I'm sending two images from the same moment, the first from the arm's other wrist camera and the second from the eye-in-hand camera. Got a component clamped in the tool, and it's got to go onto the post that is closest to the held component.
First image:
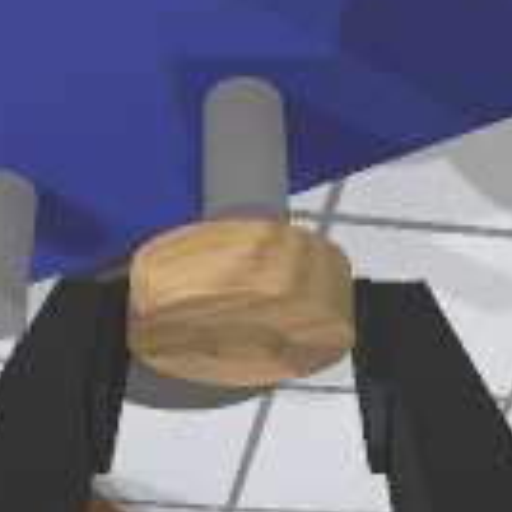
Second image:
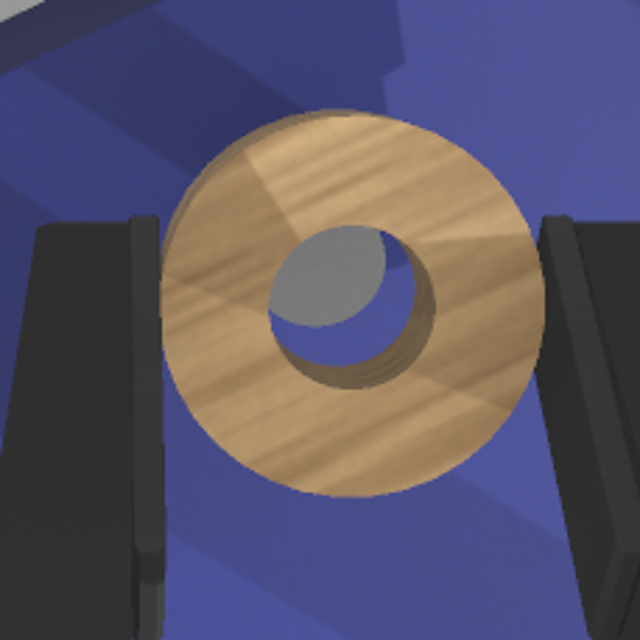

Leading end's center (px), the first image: (241, 271)
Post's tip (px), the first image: (248, 230)
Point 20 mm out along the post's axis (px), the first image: (253, 381)
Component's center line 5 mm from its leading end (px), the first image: (240, 314)
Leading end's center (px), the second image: (336, 289)
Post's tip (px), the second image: (316, 262)
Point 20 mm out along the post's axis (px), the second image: (341, 380)
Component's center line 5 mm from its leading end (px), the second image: (345, 300)
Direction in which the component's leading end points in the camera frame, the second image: [0.00, -0.07, 1.00]
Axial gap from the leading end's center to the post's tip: 5.6 mm
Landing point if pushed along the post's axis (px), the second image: (330, 259)
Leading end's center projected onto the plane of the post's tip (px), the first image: (239, 231)
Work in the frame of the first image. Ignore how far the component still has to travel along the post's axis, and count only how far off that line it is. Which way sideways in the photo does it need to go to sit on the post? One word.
right
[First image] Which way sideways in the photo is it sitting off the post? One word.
left
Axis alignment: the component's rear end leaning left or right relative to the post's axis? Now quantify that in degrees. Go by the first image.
Left, 1.8°
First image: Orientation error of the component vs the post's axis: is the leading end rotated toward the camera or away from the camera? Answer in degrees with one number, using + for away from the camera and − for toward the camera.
-12.6
